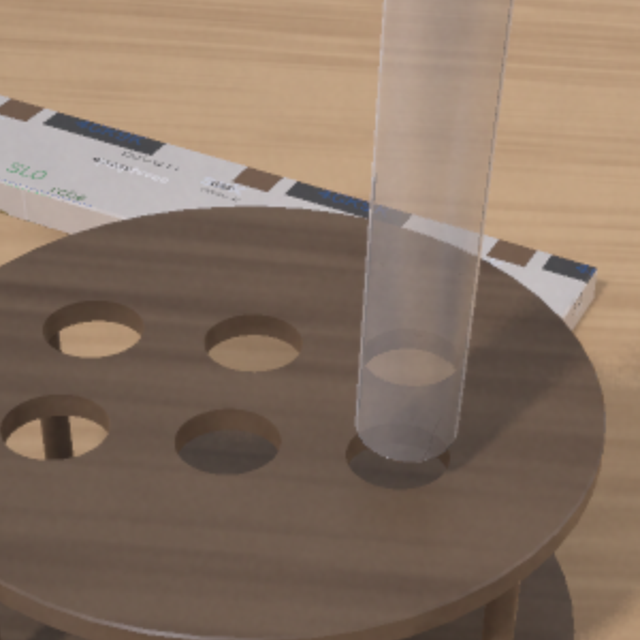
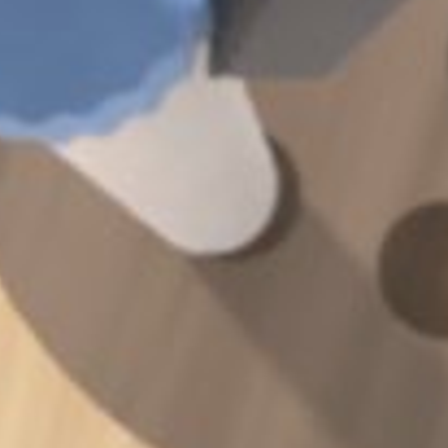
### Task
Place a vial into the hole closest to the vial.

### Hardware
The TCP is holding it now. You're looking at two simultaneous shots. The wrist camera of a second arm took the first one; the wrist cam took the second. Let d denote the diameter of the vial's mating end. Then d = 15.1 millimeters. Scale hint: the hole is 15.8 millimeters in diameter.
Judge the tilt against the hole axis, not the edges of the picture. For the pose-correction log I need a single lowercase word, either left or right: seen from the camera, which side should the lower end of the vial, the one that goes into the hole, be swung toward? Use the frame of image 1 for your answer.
right
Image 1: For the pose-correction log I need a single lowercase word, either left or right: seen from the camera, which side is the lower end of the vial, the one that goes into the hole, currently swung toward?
left
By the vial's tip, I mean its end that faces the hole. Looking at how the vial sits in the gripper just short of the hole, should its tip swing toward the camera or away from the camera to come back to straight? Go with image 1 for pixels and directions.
Its tip should swing 7° toward the camera.
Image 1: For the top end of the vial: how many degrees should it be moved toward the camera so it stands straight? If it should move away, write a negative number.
-7°
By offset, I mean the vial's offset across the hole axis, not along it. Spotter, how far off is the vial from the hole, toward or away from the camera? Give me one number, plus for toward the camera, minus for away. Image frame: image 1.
+3 mm
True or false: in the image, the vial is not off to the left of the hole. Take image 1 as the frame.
True
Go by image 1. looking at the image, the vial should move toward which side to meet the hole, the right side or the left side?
the left side
